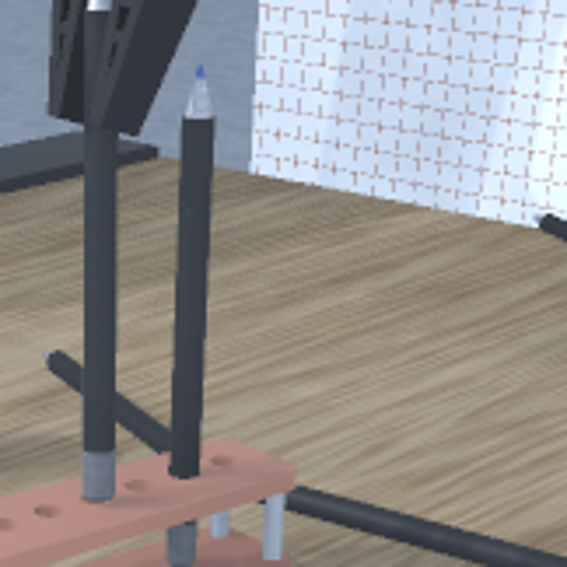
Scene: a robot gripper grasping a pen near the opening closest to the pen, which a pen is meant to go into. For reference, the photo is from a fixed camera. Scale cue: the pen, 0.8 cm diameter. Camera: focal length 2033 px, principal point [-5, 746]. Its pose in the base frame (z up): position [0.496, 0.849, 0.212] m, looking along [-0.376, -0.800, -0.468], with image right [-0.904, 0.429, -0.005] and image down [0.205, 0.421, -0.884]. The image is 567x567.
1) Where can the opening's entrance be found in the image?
[96, 498]

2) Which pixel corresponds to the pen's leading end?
[98, 498]

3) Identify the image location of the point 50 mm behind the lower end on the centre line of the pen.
[100, 295]

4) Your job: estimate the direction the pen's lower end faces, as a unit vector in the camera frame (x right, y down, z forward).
[0.02, 0.91, 0.42]

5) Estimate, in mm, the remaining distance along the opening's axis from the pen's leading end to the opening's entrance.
1 mm

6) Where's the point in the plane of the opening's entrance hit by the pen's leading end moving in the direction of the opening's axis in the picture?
[98, 503]

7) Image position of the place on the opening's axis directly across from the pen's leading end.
[96, 493]

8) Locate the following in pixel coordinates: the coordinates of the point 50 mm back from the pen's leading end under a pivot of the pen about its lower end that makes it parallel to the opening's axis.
[102, 298]

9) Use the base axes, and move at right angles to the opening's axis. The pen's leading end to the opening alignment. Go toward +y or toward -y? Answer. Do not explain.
-y

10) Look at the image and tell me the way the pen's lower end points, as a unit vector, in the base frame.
[0.02, 0.06, -1.00]

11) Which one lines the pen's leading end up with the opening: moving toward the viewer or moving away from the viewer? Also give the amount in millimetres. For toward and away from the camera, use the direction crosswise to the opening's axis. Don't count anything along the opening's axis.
Can't tell exactly from this view: probably between 3 mm toward and 7 mm away. I'd look again from closer, or from another side.

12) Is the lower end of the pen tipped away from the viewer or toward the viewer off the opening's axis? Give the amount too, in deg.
toward, 3 degrees

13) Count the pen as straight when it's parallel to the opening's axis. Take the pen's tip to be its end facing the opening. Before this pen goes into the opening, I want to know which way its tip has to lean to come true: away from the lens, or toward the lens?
Away from the lens

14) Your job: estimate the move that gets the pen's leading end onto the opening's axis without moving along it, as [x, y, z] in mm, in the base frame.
[-1.0, -3.3, 0.0]
